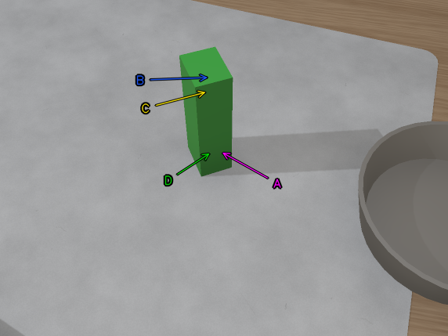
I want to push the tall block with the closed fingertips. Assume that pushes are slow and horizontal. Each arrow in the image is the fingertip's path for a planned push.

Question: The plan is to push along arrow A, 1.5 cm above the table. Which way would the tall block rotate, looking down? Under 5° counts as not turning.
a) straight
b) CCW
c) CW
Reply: a
